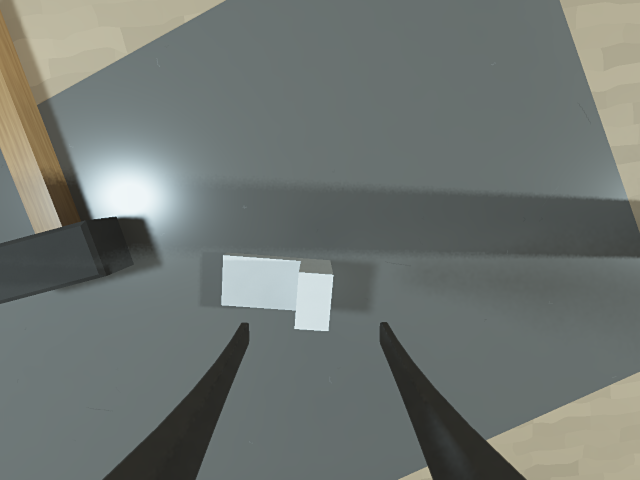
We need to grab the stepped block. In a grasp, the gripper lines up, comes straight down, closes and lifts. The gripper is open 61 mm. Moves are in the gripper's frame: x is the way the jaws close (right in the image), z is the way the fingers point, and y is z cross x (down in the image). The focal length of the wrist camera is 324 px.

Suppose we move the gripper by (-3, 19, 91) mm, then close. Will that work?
Yes

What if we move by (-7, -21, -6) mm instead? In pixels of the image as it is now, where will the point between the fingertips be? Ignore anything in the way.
(298, 292)

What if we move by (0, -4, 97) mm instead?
(314, 271)

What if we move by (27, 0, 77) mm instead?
(352, 284)

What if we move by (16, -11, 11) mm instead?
(346, 300)
